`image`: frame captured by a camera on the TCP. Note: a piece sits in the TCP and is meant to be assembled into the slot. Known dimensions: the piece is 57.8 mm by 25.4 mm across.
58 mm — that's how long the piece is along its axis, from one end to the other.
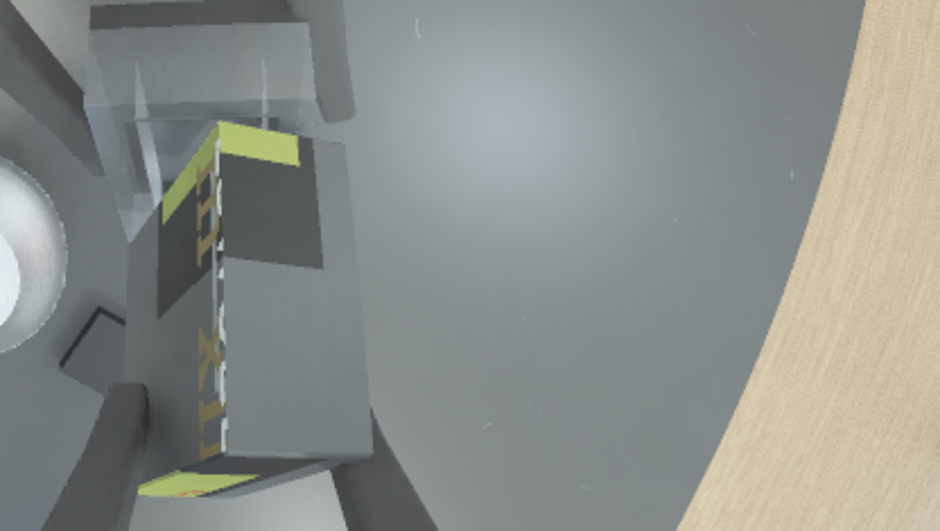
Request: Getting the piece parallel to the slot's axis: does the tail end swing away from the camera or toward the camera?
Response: Away

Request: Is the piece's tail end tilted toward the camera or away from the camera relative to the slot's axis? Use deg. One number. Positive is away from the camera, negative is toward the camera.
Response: -1.9

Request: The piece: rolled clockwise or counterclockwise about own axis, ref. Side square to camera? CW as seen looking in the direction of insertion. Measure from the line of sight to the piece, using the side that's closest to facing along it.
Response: Clockwise

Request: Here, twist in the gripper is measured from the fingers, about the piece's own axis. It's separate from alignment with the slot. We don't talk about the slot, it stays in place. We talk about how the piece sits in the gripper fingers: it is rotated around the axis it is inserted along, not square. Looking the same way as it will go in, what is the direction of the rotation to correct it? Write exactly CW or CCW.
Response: CCW

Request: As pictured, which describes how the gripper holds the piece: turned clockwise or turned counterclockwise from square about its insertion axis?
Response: It's held turned clockwise from square.

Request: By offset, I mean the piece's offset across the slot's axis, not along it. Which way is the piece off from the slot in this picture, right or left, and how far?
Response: Right, 4 mm

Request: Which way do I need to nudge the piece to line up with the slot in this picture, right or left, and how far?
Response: Left, 4 mm

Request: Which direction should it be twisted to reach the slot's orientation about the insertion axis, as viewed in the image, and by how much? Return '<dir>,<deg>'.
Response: counterclockwise,23.2

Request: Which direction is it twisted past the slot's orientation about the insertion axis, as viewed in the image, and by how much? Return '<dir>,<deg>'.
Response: clockwise,23.2

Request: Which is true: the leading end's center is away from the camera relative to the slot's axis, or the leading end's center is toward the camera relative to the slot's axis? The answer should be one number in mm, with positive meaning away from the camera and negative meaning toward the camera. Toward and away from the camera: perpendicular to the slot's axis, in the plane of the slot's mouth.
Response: -11

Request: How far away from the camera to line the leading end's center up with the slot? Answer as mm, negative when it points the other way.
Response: 11

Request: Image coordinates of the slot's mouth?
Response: (207, 189)

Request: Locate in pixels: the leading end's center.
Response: (224, 199)

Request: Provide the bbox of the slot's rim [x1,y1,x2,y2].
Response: [134, 122, 268, 240]

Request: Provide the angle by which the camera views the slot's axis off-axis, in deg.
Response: 64.4°

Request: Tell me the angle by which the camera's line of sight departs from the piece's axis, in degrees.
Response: 63.1°

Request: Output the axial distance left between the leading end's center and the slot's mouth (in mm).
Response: 8 mm

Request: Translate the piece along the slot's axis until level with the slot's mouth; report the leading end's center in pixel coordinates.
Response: (223, 166)

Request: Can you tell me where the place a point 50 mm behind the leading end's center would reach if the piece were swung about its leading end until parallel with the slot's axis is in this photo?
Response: (230, 438)

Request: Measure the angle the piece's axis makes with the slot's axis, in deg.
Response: 1.9°
